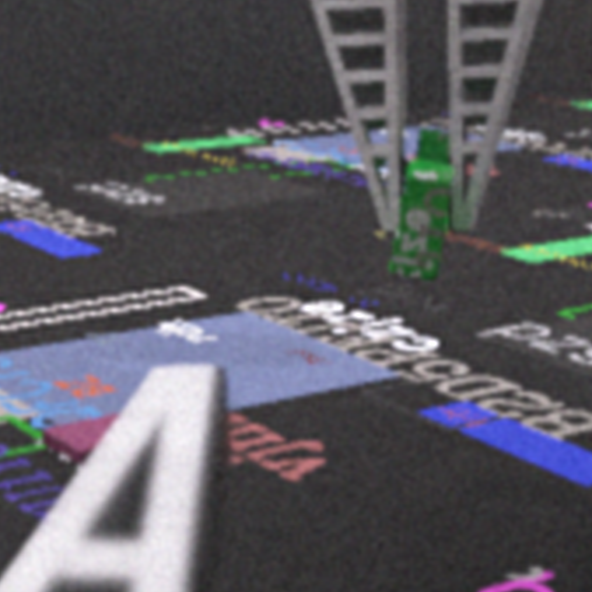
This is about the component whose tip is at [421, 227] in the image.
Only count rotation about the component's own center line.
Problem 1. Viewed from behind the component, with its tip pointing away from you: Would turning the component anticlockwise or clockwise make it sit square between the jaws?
clockwise
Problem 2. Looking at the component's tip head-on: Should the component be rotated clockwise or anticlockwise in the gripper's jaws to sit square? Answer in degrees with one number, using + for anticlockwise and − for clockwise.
12
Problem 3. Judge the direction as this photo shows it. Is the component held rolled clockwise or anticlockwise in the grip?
clockwise
